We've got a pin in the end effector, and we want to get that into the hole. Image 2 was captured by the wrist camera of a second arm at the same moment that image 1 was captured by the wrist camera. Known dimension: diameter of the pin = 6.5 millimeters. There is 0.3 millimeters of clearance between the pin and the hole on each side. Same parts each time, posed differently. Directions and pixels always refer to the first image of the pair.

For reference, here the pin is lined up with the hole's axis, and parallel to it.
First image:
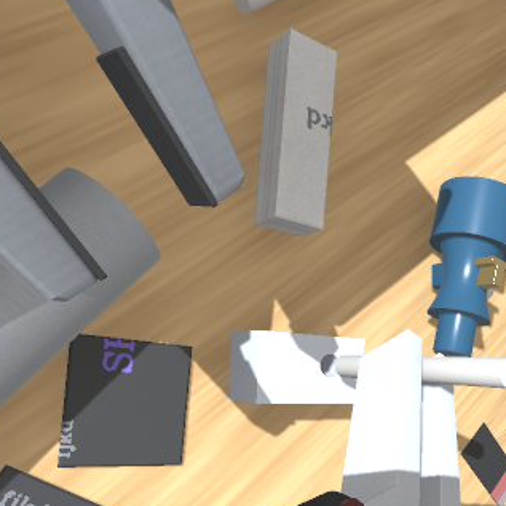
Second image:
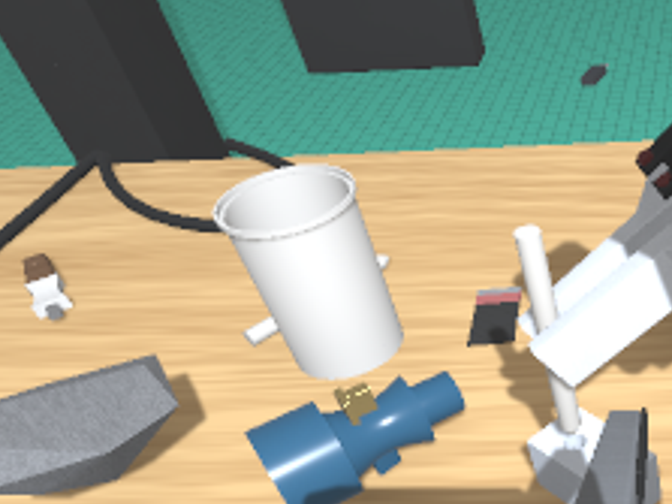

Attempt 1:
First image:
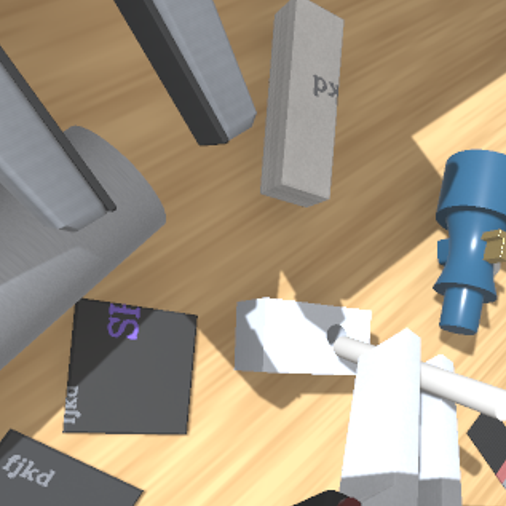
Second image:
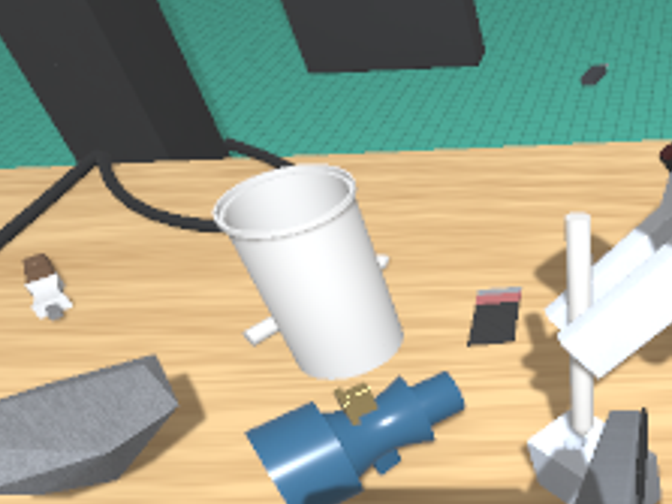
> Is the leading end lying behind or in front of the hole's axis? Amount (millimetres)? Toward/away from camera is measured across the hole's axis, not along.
1.5 mm in front
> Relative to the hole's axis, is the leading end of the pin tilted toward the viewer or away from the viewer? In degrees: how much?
0.1° away
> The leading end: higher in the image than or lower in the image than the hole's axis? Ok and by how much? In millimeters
2.4 mm lower

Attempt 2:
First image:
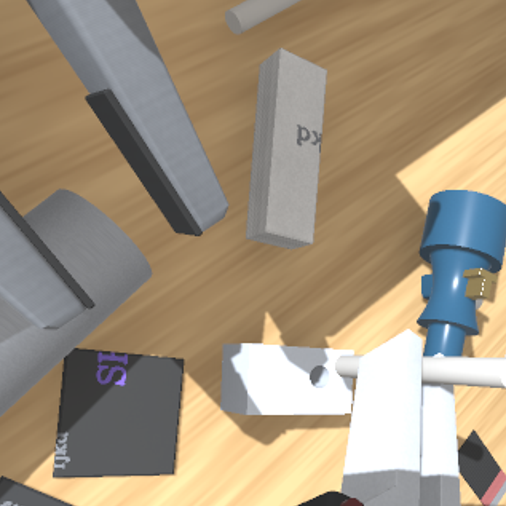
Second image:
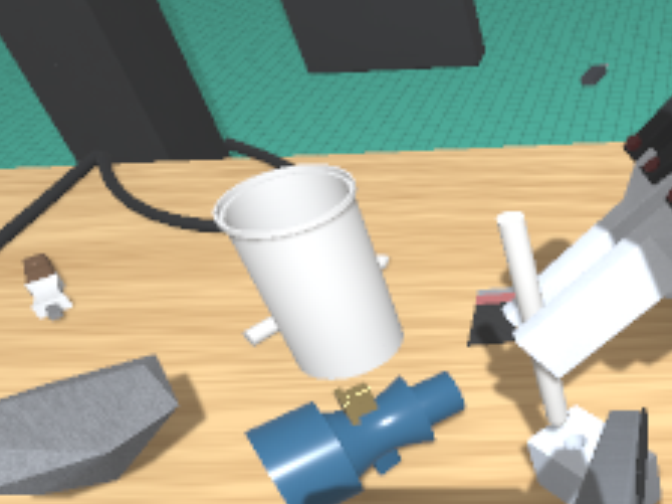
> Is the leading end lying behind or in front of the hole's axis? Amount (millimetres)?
0.1 mm behind
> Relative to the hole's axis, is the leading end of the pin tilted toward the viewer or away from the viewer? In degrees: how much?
0.0°
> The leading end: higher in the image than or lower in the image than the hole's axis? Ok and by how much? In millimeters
3.6 mm higher

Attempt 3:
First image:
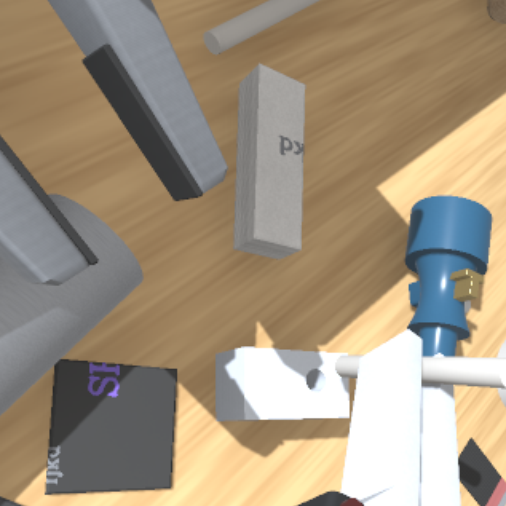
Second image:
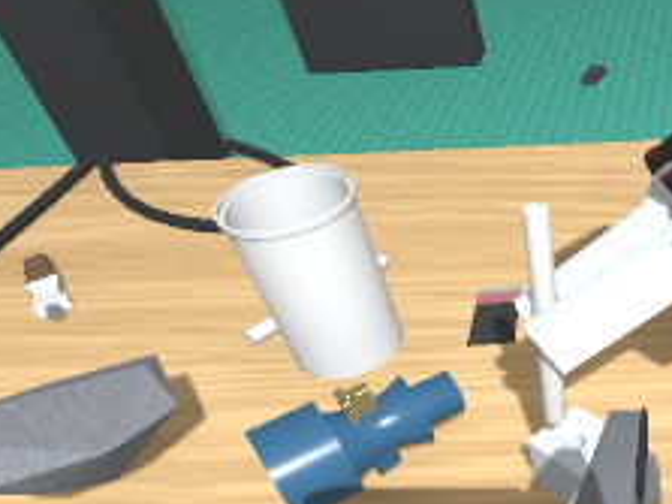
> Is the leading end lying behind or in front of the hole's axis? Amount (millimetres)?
2.4 mm behind
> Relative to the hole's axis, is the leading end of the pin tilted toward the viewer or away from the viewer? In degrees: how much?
2.6° away
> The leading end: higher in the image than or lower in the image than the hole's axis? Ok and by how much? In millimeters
3.4 mm higher

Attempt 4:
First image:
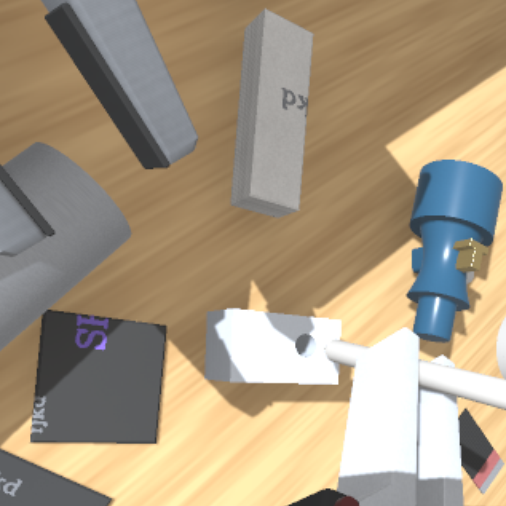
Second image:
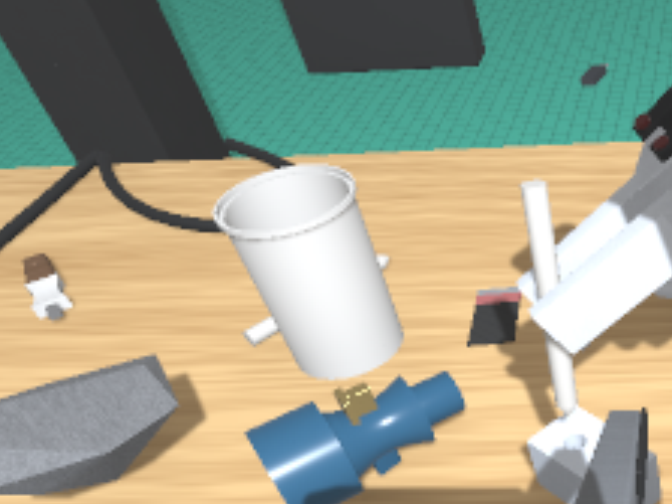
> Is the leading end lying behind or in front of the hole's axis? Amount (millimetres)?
1.1 mm behind
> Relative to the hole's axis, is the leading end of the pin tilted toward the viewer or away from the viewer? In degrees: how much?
6.1° toward
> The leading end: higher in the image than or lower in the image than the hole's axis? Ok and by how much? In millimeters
0.9 mm lower
